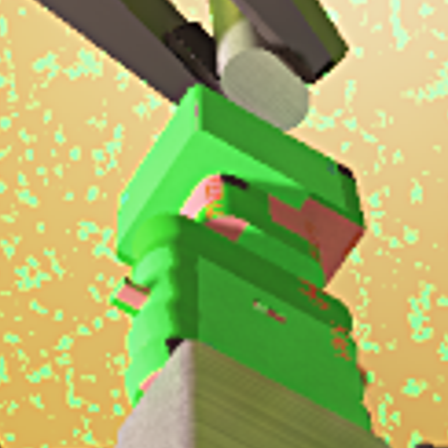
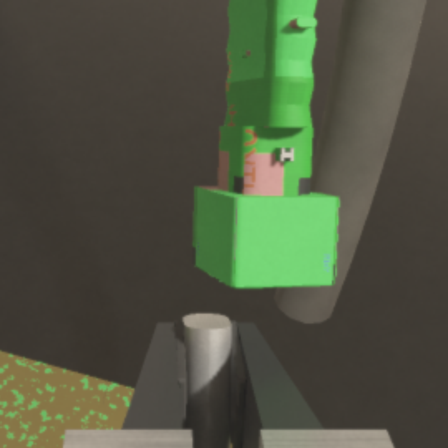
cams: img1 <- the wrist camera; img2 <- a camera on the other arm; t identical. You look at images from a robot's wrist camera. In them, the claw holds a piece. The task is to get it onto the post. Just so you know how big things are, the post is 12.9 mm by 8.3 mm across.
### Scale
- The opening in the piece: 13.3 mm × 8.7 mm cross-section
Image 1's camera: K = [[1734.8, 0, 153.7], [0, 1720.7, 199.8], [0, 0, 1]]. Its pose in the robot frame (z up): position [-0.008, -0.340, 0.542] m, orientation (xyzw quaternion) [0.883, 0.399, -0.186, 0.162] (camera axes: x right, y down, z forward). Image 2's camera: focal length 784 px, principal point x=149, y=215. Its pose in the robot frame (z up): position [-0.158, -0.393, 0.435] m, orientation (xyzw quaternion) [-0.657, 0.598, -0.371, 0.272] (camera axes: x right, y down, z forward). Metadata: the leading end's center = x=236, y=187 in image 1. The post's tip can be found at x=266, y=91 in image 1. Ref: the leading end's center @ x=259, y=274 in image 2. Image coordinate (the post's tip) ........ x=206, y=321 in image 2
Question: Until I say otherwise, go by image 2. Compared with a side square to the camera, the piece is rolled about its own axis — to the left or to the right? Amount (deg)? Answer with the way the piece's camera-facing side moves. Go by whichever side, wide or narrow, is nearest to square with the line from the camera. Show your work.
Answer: Across its leading end, its midline runs from x=209, y=275 to x=308, y=272
Square to the camera, that would run from x=206, y=271 to x=313, y=276
So it's rolled about 22° to the right
Final answer: Right, 22°
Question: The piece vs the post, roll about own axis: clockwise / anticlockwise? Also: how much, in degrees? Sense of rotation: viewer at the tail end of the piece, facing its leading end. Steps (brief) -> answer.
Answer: Across its leading end, its midline runs from x=209, y=275 to x=308, y=272
Matched to the post, that would run from x=206, y=273 to x=312, y=275
So it's rolled about 14° anticlockwise
Final answer: Anticlockwise, 14°
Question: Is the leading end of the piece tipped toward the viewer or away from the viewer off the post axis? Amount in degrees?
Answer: Away, 1°
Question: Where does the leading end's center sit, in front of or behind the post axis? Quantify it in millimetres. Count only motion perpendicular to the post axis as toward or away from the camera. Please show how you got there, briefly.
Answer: Image 2: leading end at x=259, y=274, post at x=206, y=321
Image 1: leading end at x=236, y=187, post at x=266, y=91
Let g be the gap along the axis, d the offset away from image 2's camera, and s the offset to the right in image 2
s ≈ 9.5 mm
In image 2 it looks 8.8 mm out along the axis: 0.98 g + 0.22 d - 0.01 s = 8.8
In image 1 it looks 11.2 mm out along the axis: 0.37 g + 0.83 d + 0.41 s = 11.2
Solving: g = 7.9 mm, d = 5.3 mm
Final answer: Behind, 5.3 mm
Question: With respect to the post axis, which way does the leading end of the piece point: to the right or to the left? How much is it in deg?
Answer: Left, 1°
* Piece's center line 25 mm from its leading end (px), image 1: x=242, y=277
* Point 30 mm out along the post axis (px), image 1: x=287, y=187
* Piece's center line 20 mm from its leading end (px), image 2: x=263, y=165
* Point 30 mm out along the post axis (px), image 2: x=207, y=154
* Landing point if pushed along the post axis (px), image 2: x=259, y=316
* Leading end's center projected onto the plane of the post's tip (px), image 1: x=232, y=163
